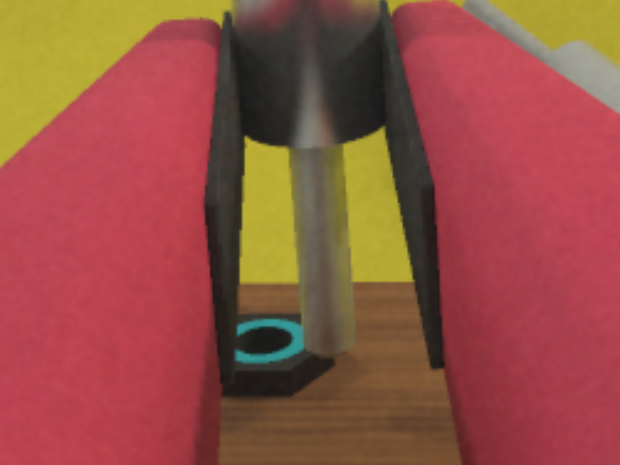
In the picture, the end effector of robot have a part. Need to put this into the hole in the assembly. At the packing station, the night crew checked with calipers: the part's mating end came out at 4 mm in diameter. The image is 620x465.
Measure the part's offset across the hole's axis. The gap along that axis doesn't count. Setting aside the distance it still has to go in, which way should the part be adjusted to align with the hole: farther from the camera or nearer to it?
Farther
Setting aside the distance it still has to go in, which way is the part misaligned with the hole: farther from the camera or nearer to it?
Nearer
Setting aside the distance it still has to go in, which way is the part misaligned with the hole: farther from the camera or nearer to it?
Nearer
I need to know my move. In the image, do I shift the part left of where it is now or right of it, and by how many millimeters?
Left of it, 5 mm
